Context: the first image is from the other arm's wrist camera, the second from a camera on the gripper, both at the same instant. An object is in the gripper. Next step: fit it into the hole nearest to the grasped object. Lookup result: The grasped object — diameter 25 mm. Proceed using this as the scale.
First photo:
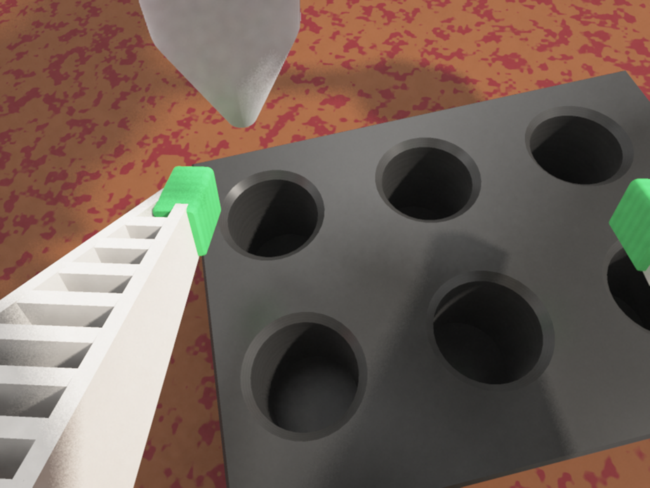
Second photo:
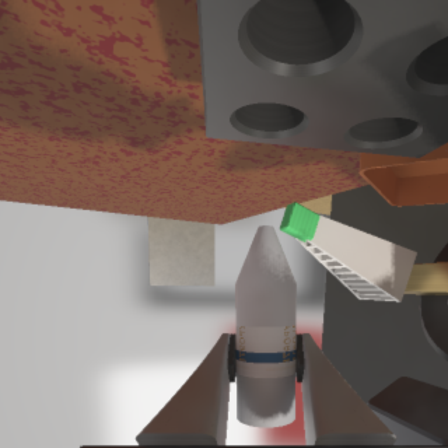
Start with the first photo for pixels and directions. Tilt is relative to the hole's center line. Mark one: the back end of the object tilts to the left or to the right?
right
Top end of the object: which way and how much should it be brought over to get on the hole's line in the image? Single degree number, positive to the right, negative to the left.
-5°
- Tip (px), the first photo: x=242, y=116
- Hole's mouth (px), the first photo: x=271, y=212
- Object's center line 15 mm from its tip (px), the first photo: x=231, y=57
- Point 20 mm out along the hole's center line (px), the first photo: x=258, y=169
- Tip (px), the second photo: x=265, y=227
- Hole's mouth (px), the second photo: x=269, y=122
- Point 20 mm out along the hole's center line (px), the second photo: x=267, y=179
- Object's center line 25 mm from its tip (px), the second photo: x=265, y=290
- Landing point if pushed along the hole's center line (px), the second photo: x=269, y=122
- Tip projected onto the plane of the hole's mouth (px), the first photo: x=271, y=212
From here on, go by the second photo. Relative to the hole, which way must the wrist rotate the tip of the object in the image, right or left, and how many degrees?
Right, 2 degrees
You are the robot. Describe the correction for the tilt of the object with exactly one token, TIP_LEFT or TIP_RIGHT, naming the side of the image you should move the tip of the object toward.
TIP_RIGHT
